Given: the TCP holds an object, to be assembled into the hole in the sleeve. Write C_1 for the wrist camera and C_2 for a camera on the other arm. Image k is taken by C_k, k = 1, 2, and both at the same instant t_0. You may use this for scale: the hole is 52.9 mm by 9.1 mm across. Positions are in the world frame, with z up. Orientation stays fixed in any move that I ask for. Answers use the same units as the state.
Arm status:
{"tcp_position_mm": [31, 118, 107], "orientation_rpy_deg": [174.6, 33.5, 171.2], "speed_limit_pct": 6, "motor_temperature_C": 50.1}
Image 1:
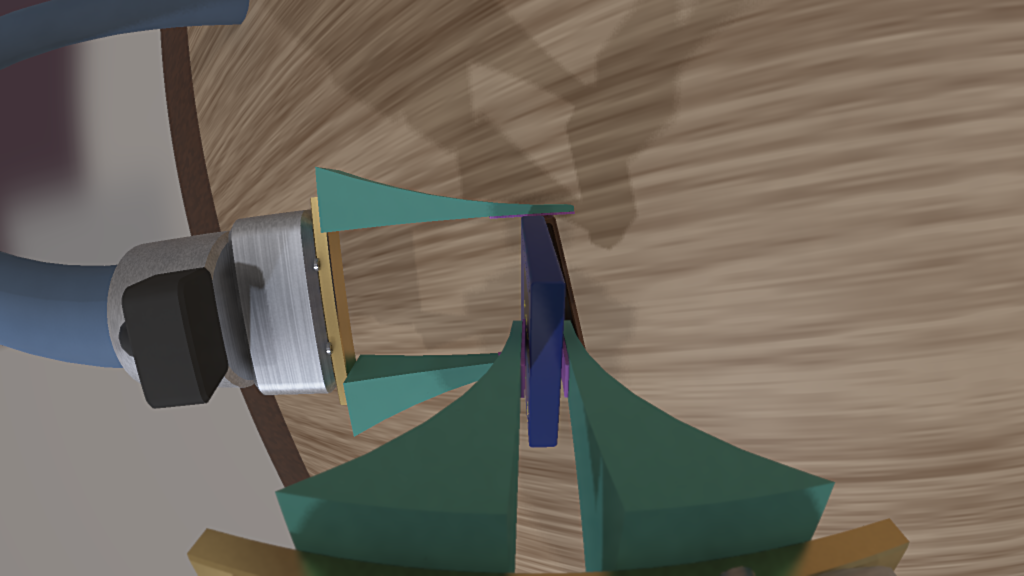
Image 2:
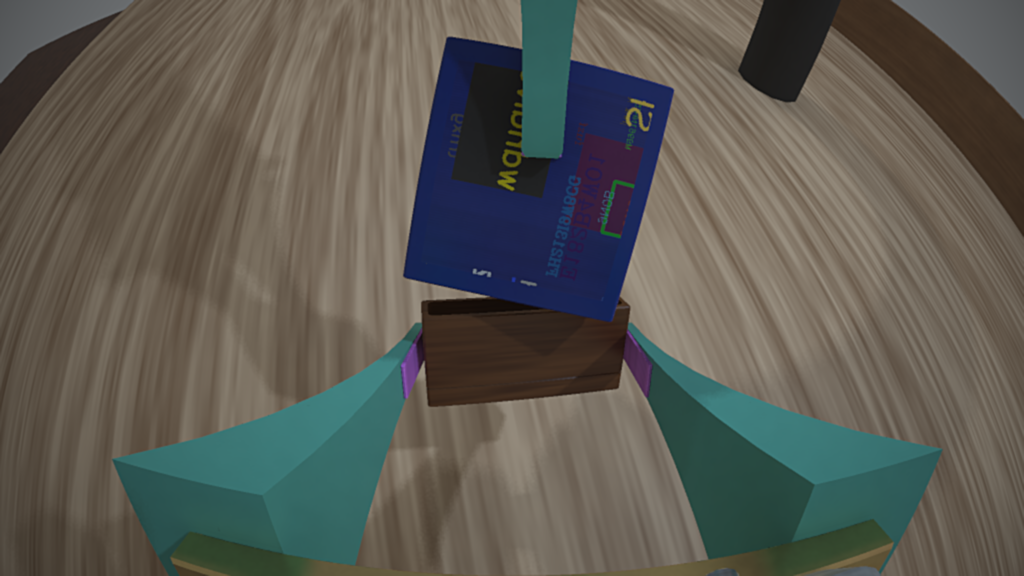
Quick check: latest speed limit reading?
6%
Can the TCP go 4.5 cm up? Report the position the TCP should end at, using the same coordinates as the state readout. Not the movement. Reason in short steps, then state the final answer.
Now at [31, 118, 107]
Move by [0, 0, 45]
x: 31 + 0 = 31
y: 118 + 0 = 118
z: 107 + 45 = 152
Final answer: [31, 118, 152]
